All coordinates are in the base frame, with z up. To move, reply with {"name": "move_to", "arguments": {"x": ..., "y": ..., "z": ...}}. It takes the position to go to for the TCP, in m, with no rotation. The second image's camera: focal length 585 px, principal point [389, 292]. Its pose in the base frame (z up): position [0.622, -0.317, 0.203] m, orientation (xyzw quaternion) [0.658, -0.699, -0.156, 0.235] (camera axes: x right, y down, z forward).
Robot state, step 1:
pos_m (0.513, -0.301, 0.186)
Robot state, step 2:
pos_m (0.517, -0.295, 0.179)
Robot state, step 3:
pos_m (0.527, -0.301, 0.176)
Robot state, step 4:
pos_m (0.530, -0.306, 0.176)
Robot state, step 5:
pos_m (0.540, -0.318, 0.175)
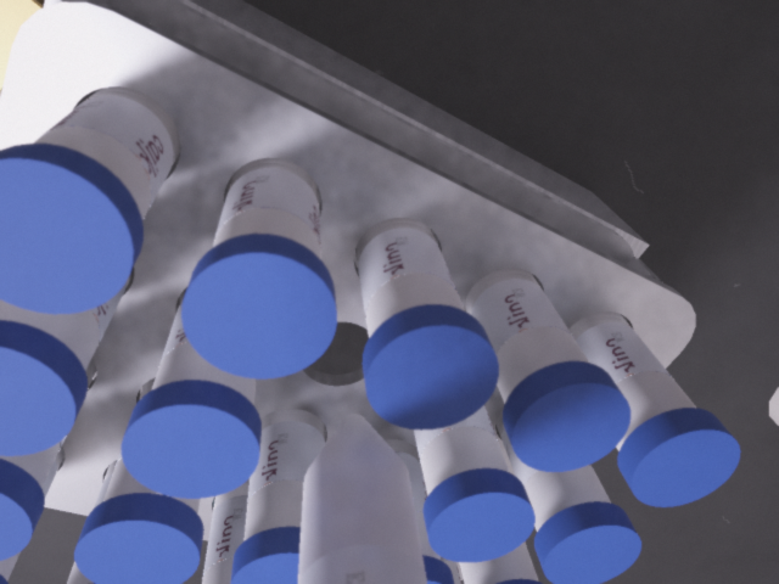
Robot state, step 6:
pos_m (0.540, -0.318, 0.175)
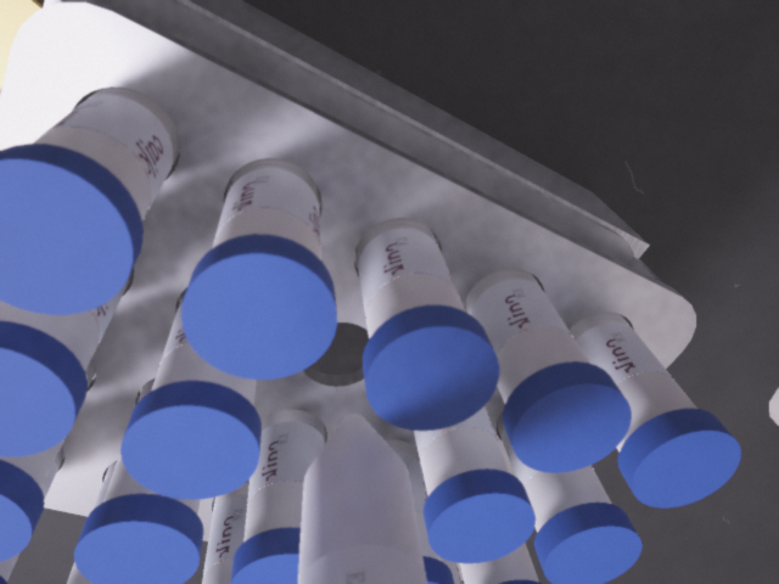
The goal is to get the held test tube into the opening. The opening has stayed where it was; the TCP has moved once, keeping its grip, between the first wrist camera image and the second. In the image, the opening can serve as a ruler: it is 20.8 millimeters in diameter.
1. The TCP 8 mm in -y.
{"name": "move_to", "arguments": {"x": 0.540, "y": -0.326, "z": 0.175}}

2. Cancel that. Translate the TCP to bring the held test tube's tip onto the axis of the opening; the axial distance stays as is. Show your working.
Now at (0.540, -0.318, 0.175)
Move by (-0.005, 0.002, 0.000)
x: 0.540 - 0.005 = 0.535
y: -0.318 + 0.002 = -0.316
z: 0.175 + 0.000 = 0.175
Answer: {"name": "move_to", "arguments": {"x": 0.535, "y": -0.316, "z": 0.175}}

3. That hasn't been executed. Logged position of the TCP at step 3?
(0.527, -0.301, 0.176)
